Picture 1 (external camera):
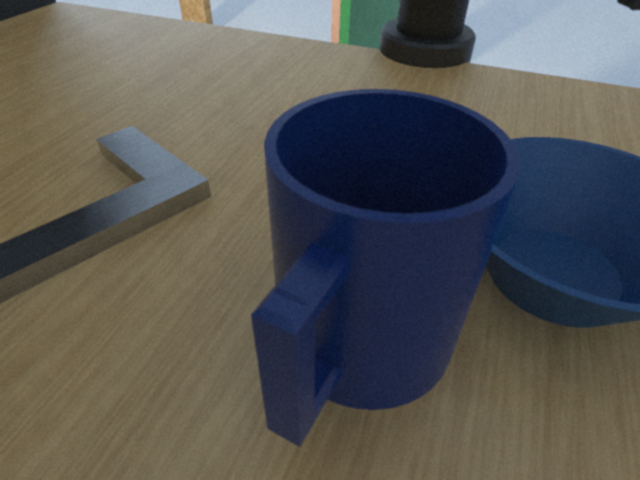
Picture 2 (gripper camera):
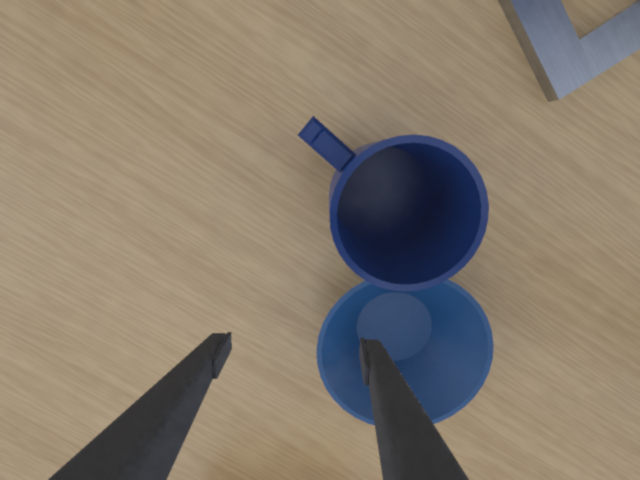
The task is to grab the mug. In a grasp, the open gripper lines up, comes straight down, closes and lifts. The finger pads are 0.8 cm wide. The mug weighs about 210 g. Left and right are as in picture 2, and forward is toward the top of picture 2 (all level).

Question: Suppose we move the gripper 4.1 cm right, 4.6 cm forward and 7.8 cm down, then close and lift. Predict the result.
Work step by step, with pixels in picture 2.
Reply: Open fingertips: (334, 199) and (422, 203)
Their height above the table: 5.5 cm
Way in: a finger hits the mug at (334, 215).
Answer: A finger hits the mug on the way in.

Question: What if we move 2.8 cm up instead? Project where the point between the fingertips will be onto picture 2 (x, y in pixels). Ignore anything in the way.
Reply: (287, 387)

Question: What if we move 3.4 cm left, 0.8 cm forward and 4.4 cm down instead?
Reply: (236, 285)

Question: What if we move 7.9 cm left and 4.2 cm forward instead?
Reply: (79, 236)
